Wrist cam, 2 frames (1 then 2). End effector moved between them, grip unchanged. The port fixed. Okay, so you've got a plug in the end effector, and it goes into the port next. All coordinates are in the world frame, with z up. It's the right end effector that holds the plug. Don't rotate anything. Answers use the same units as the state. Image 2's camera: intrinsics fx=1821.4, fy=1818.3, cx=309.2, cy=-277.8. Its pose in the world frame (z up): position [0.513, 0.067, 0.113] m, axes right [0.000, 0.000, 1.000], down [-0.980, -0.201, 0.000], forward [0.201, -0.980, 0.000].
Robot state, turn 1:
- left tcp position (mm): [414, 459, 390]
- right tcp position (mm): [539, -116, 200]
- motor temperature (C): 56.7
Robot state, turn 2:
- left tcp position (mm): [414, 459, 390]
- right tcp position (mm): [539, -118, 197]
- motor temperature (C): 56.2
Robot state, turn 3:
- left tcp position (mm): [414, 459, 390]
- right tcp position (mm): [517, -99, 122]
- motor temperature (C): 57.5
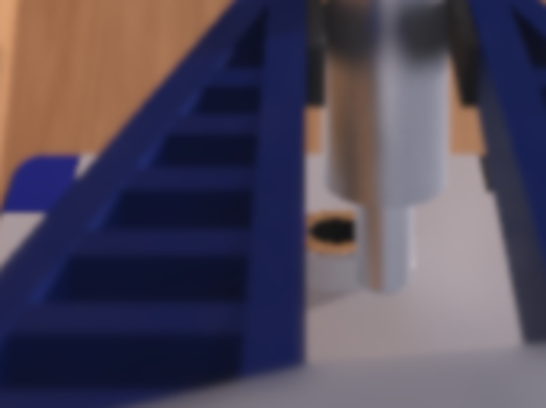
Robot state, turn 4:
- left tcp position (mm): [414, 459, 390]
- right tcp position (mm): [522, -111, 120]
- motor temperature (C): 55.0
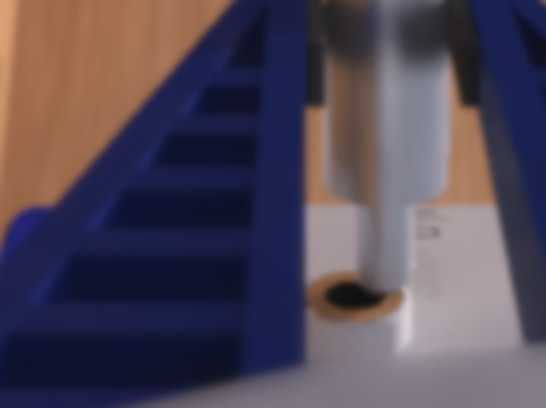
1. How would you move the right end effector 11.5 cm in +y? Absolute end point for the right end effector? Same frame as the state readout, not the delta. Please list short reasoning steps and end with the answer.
Now at [522, -111, 120]
Move by [0, 115, 0]
x: 522 + 0 = 522
y: -111 + 115 = 4
z: 120 + 0 = 120
Answer: [522, 4, 120]
